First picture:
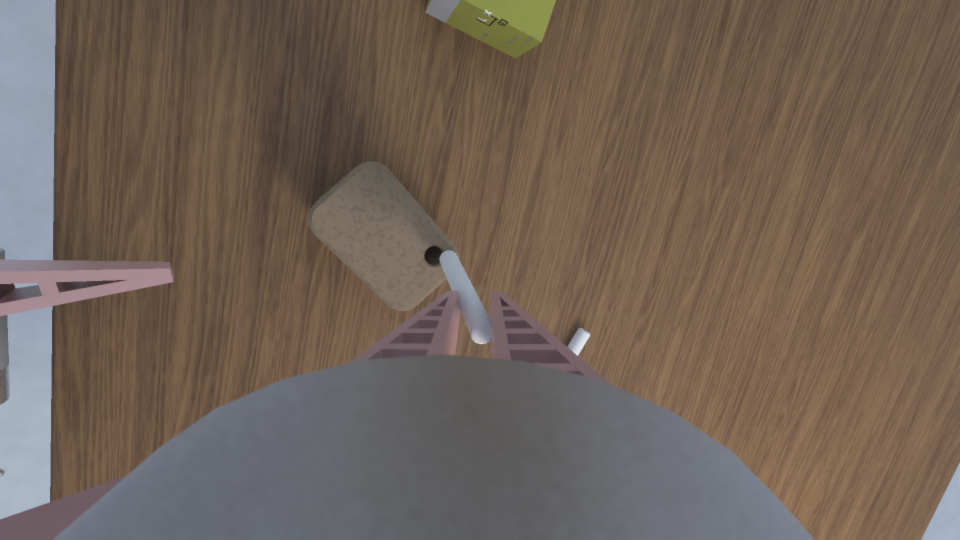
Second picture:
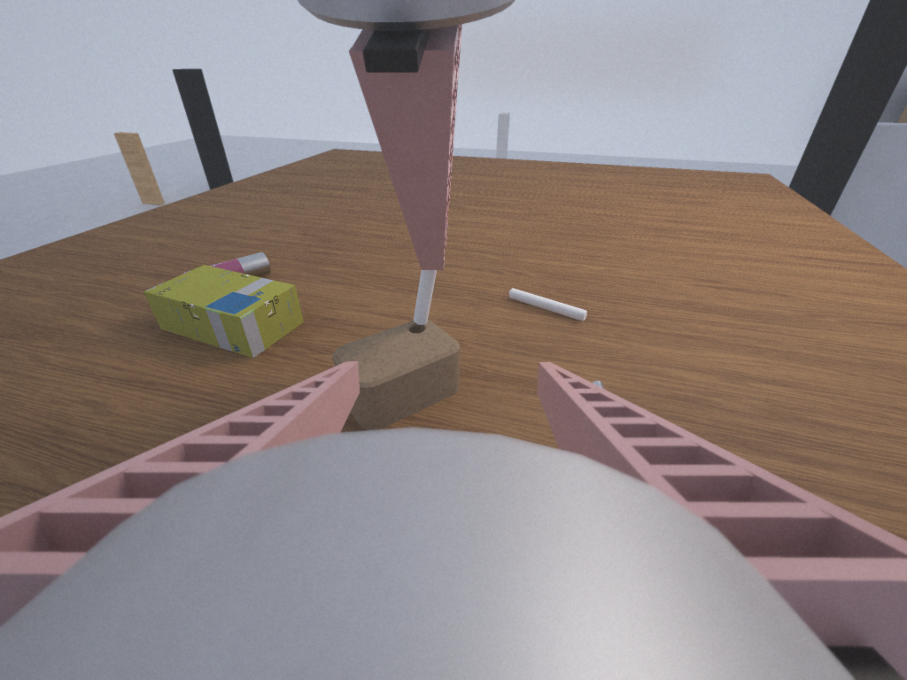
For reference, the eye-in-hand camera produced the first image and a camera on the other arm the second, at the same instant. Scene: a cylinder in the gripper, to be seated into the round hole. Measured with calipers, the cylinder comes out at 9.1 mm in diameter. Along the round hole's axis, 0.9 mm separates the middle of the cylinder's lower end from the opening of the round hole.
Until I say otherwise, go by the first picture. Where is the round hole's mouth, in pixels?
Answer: (434,256)
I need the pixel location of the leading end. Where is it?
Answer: (448,257)
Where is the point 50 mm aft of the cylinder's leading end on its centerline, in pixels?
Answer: (471,308)
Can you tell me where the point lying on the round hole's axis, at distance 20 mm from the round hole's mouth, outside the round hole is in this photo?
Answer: (442,265)
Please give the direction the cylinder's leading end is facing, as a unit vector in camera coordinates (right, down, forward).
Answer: [-0.26, -0.43, 0.87]
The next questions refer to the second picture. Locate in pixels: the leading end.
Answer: (420,321)
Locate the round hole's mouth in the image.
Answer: (416,328)
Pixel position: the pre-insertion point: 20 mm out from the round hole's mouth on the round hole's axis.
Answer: (415,300)
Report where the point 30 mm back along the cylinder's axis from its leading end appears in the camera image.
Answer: (427,281)
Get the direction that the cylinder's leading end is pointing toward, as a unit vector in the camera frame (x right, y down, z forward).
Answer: [-0.19, 0.78, 0.59]
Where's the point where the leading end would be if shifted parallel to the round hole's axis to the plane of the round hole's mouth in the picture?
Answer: (420,322)
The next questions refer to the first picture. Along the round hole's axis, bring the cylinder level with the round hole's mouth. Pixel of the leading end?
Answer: (447,257)
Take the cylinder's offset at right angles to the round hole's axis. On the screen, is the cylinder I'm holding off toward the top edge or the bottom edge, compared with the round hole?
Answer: bottom
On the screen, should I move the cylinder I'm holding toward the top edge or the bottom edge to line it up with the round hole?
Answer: top
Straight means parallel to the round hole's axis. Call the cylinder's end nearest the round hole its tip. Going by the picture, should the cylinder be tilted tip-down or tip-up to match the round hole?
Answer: tip-down
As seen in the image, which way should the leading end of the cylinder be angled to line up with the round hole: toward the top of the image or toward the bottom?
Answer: bottom
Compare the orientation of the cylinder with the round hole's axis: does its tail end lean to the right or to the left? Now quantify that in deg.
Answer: left, 2 degrees
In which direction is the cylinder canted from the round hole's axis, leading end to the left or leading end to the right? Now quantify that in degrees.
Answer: right, 2 degrees
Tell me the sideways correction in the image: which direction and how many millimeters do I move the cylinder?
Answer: Left, 7 mm
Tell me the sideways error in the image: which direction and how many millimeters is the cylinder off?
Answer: Right, 7 mm
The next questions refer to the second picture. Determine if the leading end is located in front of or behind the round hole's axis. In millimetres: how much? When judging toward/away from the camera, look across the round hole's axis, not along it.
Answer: behind, 7 mm
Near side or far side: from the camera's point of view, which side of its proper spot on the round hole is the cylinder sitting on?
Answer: Far side
